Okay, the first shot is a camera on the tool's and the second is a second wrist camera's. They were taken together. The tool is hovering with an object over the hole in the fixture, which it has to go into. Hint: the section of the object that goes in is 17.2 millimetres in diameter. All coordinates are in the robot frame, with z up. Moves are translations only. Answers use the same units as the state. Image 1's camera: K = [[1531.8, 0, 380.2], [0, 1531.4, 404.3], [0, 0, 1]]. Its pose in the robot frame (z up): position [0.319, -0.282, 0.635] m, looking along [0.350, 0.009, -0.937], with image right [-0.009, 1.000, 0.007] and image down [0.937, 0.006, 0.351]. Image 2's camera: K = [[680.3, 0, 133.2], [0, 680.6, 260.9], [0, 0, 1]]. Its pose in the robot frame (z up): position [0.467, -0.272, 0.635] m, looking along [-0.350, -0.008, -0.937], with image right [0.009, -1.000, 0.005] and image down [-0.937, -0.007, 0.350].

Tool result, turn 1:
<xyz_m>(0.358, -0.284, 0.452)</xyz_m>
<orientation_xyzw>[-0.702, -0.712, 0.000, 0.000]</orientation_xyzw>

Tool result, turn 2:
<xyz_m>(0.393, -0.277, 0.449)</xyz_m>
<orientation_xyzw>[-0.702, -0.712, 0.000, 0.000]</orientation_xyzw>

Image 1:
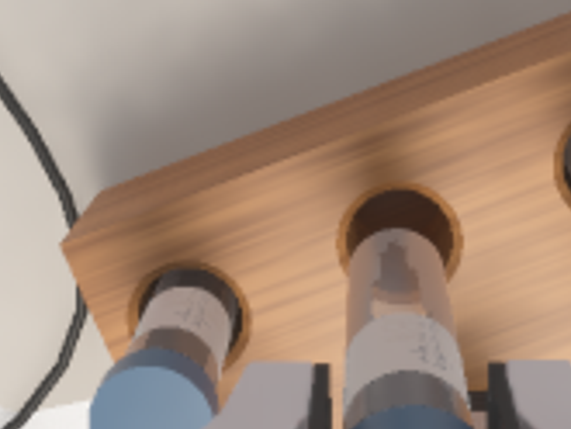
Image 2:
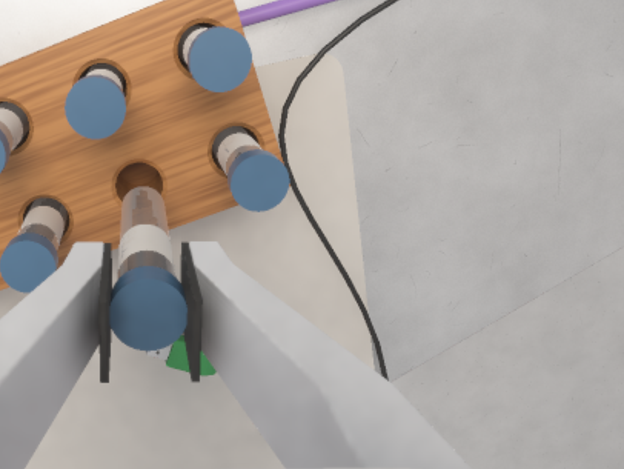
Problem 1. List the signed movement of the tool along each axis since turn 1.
(0.035, 0.007, -0.003)
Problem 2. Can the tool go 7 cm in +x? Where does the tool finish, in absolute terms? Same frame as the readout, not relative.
(0.463, -0.277, 0.449)
